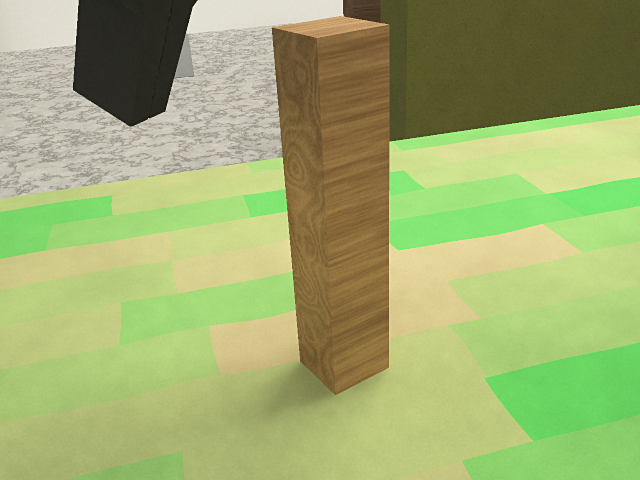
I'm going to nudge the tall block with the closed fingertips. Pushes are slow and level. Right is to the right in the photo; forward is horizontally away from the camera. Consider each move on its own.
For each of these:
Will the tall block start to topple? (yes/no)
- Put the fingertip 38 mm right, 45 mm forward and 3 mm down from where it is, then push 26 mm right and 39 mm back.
yes
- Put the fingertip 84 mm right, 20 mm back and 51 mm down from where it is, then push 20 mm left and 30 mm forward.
yes
